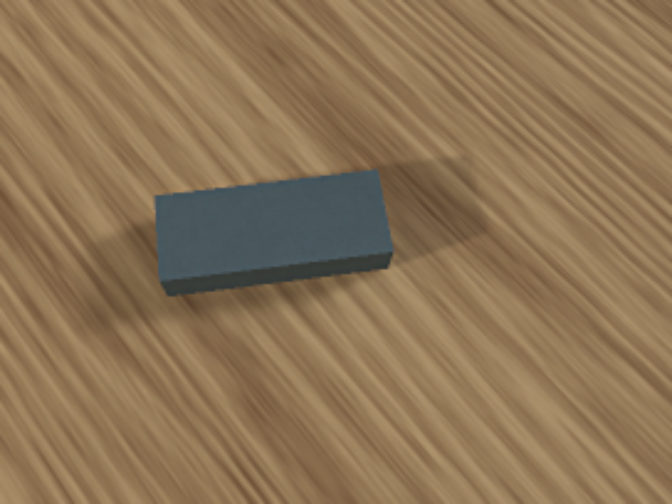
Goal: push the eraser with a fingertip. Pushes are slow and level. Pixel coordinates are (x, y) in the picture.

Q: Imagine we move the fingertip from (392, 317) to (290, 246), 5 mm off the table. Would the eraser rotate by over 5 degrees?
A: Yes
